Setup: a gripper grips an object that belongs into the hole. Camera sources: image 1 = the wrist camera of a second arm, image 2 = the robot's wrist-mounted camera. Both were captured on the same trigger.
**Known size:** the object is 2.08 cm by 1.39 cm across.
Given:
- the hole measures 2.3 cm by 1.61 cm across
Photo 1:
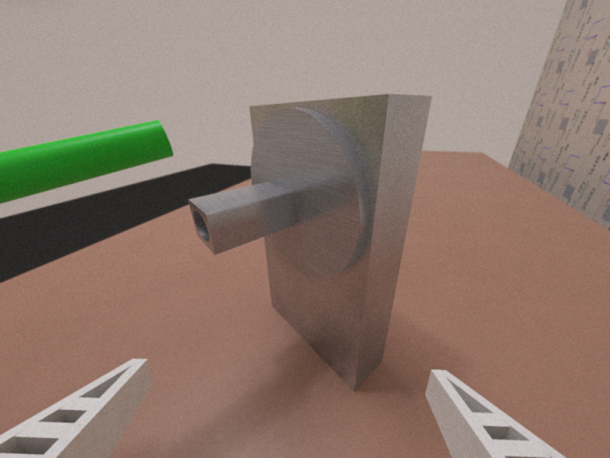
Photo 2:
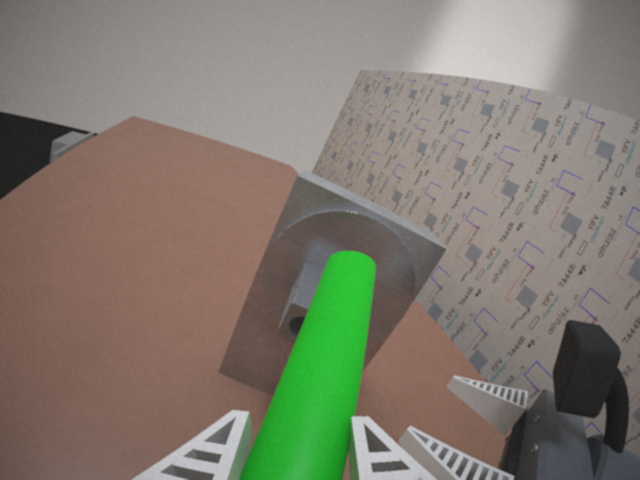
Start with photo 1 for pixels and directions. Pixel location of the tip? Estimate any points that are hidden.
(165, 139)
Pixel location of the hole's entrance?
(201, 226)
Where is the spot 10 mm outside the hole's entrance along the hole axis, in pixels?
(180, 232)
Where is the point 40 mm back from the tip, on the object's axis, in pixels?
(44, 168)
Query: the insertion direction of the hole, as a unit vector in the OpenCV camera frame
[0.77, -0.29, 0.57]
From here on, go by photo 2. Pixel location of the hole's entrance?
(310, 331)
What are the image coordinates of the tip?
(351, 265)
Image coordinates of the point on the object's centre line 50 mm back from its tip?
(329, 351)
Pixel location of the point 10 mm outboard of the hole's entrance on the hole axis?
(308, 343)
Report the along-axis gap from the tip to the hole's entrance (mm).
5.7 mm
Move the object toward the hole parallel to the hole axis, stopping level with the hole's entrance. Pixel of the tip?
(351, 260)
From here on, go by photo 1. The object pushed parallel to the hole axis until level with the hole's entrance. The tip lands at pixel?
(180, 137)
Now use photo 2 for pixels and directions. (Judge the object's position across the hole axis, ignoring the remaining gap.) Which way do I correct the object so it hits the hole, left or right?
left
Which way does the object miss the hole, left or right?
right
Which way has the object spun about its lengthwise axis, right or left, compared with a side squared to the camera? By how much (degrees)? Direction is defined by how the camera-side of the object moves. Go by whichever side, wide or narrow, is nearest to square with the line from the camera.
Left, 8°
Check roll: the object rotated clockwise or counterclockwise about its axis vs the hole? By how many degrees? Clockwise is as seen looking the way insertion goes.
Counterclockwise, 23°
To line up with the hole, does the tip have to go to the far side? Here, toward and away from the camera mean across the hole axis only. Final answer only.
Yes
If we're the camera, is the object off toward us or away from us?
toward us
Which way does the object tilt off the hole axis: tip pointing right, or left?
Right
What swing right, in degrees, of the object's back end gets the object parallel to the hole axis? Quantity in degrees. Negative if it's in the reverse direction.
7
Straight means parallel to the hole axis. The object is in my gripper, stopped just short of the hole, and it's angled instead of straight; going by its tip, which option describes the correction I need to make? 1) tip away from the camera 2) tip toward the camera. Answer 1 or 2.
1
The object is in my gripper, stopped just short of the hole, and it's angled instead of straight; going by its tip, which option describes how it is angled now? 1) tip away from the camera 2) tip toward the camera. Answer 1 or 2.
2
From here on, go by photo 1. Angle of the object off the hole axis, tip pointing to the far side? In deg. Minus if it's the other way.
-6
